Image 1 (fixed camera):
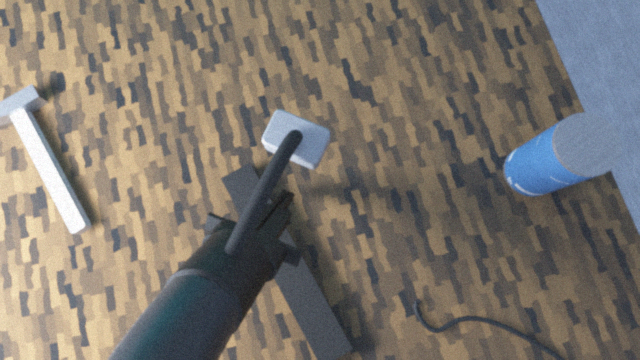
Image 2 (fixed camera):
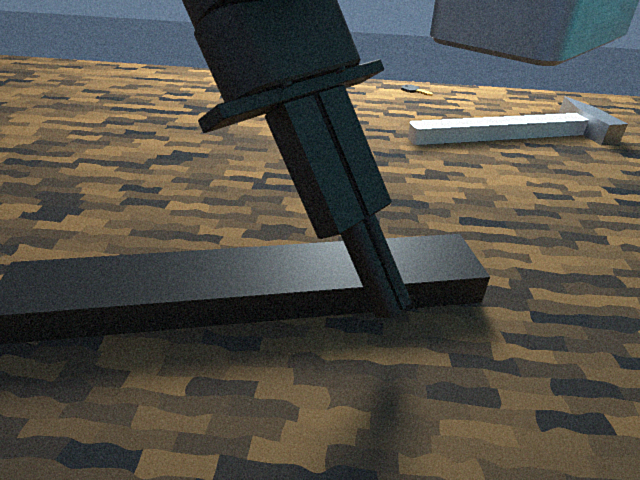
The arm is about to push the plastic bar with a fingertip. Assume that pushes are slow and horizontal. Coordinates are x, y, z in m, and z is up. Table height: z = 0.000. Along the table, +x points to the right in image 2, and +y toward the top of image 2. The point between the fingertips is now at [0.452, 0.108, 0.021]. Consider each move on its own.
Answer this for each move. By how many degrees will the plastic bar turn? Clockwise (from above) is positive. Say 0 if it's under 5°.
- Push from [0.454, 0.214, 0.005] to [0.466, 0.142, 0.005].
15
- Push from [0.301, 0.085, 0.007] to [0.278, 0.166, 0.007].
28
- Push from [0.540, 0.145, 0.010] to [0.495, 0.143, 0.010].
0
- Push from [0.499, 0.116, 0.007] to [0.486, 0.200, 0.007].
-27
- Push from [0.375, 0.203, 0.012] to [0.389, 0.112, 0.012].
20
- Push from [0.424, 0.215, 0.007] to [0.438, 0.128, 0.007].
20
